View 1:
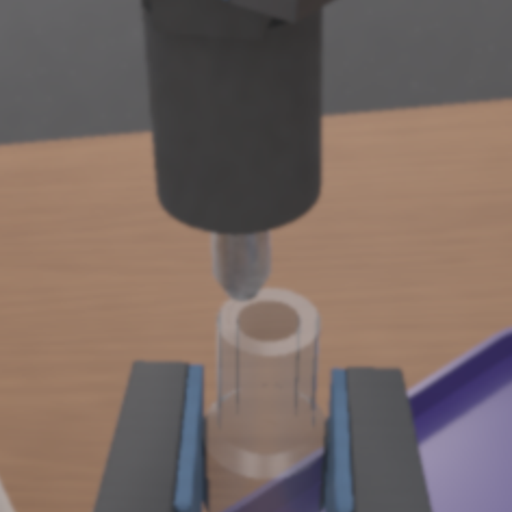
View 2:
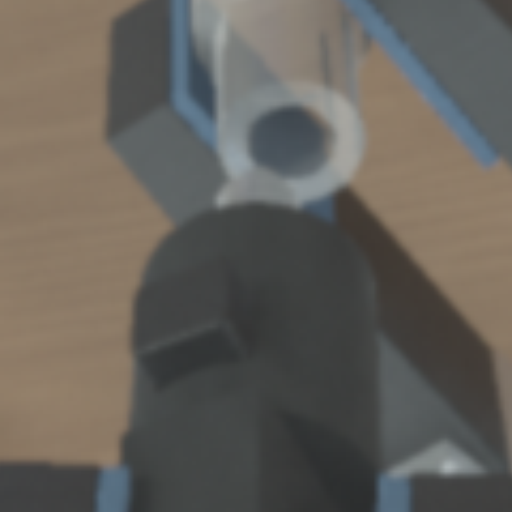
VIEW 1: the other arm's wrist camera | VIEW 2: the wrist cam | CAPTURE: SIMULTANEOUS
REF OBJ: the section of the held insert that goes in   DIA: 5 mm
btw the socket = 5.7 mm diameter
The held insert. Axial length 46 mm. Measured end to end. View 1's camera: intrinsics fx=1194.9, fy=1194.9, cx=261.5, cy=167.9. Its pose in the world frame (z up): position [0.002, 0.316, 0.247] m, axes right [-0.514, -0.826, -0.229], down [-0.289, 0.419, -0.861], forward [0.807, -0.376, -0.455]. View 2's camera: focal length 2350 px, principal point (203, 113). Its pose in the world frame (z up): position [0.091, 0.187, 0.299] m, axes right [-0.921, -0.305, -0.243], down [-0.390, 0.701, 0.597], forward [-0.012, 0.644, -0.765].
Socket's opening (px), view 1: (268, 320)
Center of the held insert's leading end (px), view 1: (242, 291)
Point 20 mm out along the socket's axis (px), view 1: (273, 128)
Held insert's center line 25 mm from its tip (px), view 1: (233, 34)
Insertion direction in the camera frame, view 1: [-0.02, 0.84, 0.55]
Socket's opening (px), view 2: (291, 142)
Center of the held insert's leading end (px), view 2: (258, 184)
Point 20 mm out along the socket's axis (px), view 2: (305, 345)
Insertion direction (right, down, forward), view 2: [-0.01, -0.55, 0.84]
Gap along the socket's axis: 0.0029 m
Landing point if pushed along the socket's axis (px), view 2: (257, 157)
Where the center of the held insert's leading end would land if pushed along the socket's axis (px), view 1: (242, 317)
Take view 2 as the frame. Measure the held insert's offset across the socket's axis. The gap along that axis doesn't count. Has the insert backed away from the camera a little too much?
Yes
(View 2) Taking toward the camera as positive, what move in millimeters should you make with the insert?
1.0 mm
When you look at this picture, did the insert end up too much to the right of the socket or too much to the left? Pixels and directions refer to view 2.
left
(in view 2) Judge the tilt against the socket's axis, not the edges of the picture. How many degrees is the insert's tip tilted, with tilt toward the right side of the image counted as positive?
2°
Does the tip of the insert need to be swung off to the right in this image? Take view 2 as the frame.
No.
